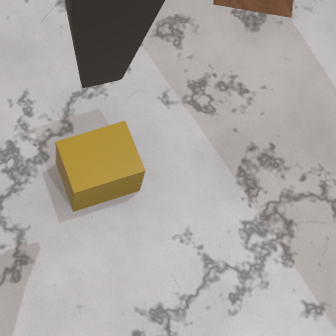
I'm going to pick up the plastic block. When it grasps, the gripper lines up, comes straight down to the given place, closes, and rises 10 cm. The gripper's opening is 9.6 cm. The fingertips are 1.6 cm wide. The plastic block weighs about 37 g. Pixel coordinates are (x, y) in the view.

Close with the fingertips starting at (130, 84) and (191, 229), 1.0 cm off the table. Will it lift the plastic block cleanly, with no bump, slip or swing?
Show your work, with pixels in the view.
Way in: clear.
Between the pads: nothing. They close 0.9 cm to the side of it.
Answer: No.
